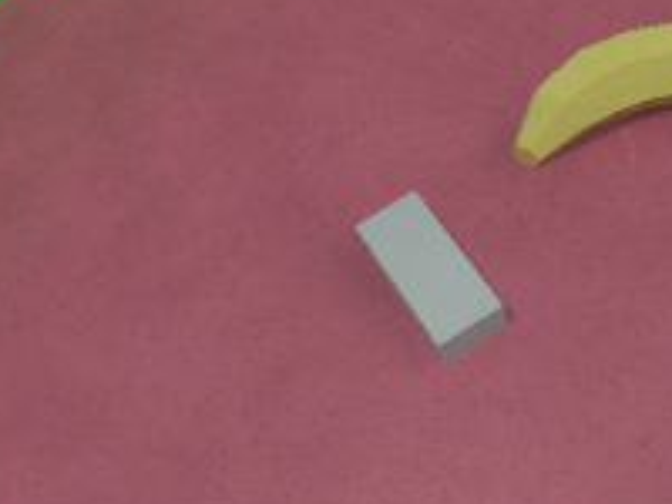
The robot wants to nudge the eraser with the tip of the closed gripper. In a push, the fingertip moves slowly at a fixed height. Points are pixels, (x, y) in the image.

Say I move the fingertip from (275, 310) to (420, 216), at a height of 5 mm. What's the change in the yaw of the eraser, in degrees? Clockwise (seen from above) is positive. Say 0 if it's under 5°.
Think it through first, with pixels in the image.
In the image, it goes mostly right.
The center of mass is at (429, 274).
The push's line passes above the center of mass.
Pushing right, above the center of mass, turns it clockwise.
Answer: 42
